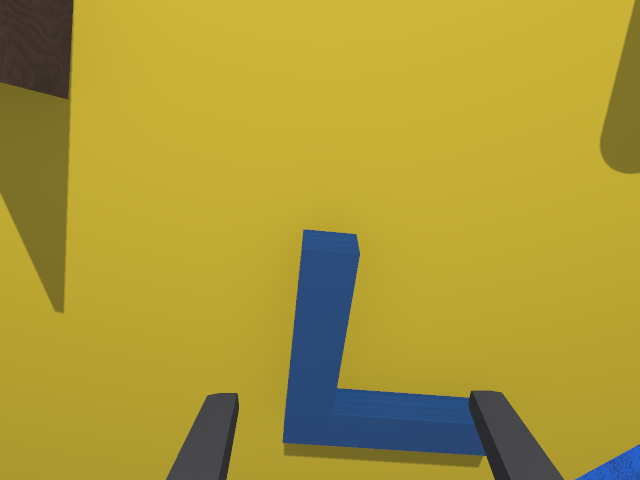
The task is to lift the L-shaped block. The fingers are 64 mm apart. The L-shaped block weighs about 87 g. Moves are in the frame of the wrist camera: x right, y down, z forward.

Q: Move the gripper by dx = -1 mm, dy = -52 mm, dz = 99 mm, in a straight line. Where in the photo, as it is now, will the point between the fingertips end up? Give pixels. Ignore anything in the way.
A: [336, 224]

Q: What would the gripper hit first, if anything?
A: The table

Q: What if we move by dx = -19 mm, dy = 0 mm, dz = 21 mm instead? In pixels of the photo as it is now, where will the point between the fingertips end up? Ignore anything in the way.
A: [289, 375]

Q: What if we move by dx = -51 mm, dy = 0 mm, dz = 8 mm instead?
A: [178, 388]
